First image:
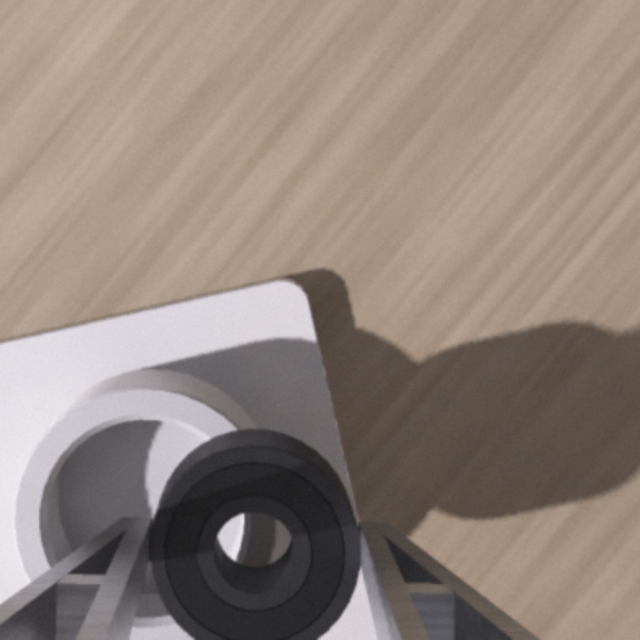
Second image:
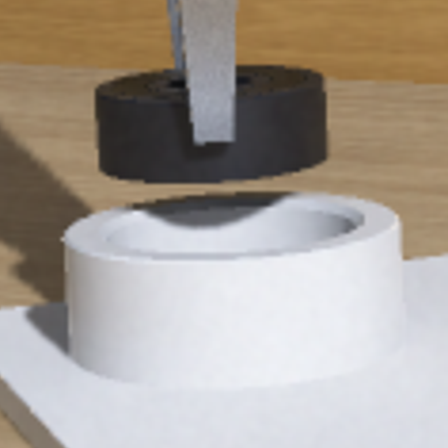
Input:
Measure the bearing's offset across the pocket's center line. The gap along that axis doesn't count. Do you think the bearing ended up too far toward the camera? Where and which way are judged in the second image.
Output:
No

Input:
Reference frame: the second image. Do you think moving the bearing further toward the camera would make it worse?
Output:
No

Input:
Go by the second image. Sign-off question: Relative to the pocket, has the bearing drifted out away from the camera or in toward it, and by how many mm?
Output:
Out away from the camera, 16.6 mm

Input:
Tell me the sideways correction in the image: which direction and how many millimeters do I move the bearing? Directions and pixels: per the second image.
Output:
Right, 1.8 mm

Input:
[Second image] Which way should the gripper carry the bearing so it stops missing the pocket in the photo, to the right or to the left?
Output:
It should carry it to the right.

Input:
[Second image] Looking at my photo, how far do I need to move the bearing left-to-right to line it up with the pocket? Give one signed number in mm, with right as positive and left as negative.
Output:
+1.8 mm
